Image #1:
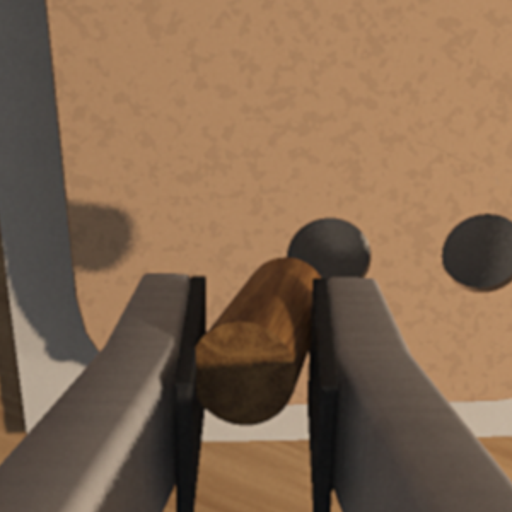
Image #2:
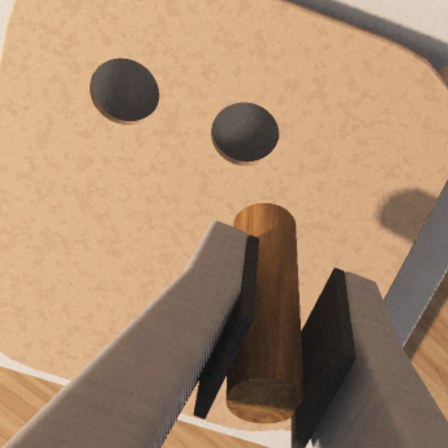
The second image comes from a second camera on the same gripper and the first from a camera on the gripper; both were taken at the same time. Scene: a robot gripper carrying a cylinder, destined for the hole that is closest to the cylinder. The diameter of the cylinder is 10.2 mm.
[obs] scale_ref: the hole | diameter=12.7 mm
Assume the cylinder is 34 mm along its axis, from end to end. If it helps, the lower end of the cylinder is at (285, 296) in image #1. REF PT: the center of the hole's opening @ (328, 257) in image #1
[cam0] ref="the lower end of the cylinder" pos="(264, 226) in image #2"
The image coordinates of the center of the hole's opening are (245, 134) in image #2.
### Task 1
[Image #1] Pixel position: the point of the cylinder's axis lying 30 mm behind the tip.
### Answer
(248, 363)

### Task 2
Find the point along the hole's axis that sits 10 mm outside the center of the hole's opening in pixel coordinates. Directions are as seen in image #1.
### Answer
(332, 283)

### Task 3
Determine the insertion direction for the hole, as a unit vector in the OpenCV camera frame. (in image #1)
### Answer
[0.02, -0.36, 0.93]

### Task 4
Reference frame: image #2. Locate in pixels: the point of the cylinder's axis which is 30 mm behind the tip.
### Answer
(265, 378)

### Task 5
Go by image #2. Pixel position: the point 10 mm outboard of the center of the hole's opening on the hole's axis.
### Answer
(240, 157)

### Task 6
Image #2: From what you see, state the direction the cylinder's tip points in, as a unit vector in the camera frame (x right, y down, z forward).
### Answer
[0.00, -0.68, 0.74]

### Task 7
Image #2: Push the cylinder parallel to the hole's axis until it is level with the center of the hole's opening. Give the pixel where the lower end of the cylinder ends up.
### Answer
(271, 165)

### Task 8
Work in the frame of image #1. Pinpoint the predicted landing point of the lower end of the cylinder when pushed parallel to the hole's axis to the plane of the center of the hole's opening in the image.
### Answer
(283, 233)

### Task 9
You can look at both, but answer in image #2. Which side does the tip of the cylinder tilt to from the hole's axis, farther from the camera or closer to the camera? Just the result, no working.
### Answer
closer

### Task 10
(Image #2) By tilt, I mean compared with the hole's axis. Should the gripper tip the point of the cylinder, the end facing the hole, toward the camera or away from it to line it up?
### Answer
Away from it

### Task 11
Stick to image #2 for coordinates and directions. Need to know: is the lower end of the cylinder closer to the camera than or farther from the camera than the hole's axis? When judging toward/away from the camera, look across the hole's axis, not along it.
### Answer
farther

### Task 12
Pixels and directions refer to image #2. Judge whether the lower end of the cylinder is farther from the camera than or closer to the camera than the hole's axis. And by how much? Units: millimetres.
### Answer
farther, 5.2 mm

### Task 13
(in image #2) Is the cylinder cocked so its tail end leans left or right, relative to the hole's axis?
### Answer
right

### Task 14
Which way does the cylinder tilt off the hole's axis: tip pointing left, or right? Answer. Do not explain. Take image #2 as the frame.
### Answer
left
